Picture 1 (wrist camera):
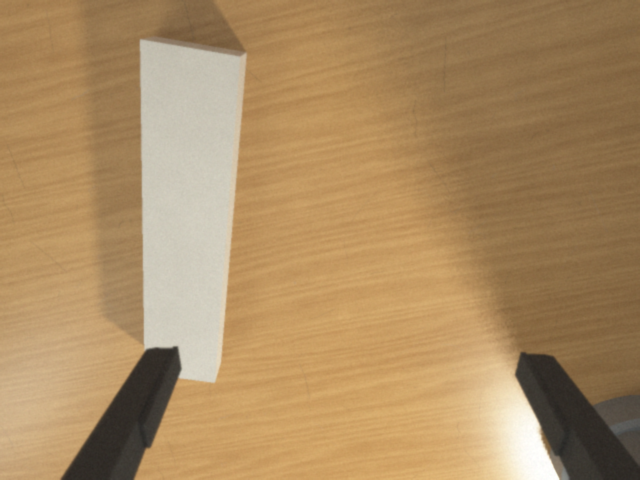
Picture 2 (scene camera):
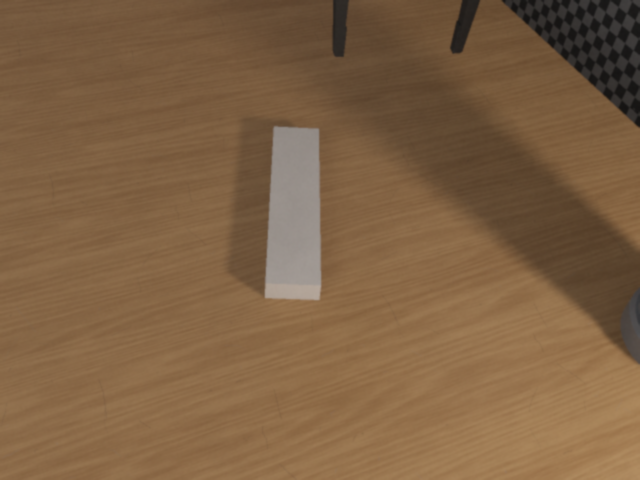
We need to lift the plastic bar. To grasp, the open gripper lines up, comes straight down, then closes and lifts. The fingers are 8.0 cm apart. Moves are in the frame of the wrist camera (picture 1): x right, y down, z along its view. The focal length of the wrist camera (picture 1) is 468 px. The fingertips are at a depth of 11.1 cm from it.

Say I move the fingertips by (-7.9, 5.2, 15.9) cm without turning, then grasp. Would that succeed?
No.
